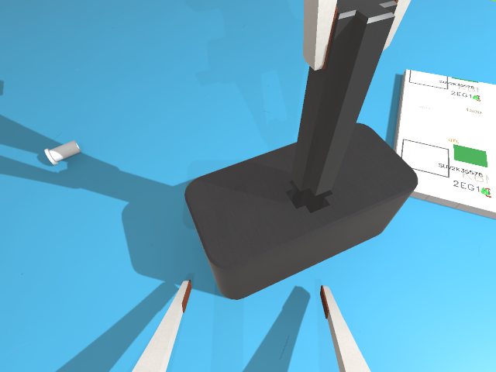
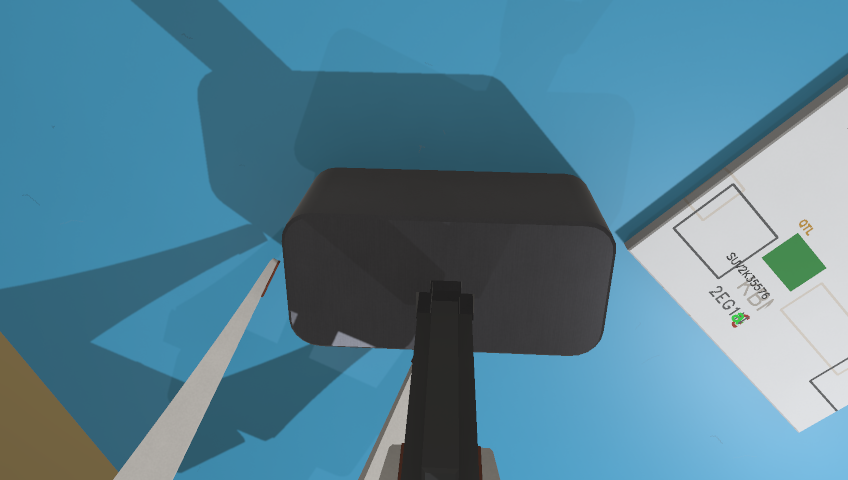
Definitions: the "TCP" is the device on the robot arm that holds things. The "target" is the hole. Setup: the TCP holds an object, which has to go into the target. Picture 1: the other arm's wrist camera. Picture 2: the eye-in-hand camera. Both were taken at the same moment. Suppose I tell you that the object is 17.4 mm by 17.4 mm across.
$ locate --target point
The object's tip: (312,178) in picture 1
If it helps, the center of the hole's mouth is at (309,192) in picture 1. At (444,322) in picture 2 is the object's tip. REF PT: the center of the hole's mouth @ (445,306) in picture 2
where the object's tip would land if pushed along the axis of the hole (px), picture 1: (309,192)
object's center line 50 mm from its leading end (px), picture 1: (338,80)
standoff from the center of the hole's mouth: 10.7 mm
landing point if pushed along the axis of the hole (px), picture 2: (445,305)
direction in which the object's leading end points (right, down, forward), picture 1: [0.02, 0.59, 0.81]
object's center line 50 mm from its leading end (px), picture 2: (441,430)
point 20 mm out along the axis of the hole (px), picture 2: (443,339)
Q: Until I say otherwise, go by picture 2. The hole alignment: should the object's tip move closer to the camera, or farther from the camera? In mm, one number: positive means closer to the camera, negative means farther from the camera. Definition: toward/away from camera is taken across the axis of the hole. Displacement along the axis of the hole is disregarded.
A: -0.2
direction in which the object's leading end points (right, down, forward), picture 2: [0.04, -0.42, 0.91]
